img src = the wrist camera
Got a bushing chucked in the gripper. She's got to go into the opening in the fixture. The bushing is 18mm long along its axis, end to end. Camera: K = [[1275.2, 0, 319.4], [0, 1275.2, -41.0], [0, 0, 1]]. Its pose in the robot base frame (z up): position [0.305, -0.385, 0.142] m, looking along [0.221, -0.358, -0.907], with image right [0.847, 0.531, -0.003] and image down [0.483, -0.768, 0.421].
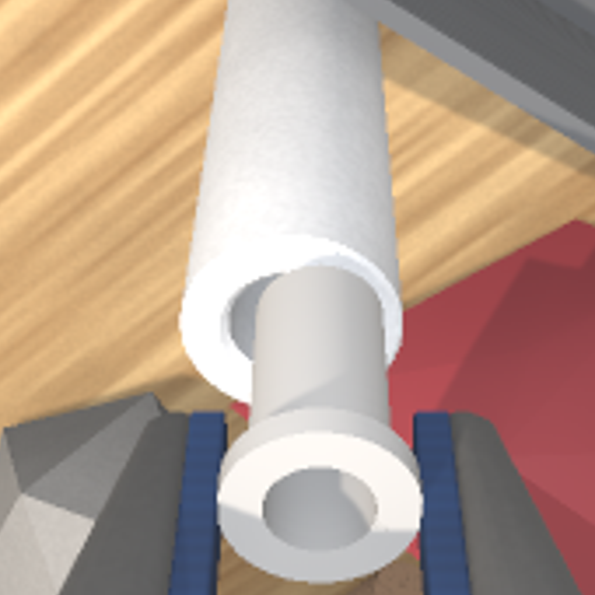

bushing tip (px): [319, 316]
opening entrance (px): [291, 330]
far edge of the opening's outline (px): [291, 379]
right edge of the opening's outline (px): [355, 331]
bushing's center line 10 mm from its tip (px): [319, 416]
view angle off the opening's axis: 41.1 degrees
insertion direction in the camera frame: [0.00, -0.42, 0.91]
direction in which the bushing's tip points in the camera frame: [0.00, -0.42, 0.91]
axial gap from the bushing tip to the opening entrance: 2.5 mm
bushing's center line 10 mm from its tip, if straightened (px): [319, 416]
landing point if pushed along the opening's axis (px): [319, 294]
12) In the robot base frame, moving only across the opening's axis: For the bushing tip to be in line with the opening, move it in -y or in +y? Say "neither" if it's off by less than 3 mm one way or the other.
-y
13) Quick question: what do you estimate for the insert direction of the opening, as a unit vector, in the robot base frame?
[0.00, 0.00, -1.00]
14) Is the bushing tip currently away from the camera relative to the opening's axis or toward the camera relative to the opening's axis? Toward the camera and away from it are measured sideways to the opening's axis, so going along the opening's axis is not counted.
toward
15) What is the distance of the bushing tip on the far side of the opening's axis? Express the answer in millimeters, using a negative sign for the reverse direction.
-3.5
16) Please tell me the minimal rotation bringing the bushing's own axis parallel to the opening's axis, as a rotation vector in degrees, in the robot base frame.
[0, 0, 0]
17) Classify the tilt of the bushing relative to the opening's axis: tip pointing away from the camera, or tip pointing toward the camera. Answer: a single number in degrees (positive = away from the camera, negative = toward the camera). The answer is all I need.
0.1
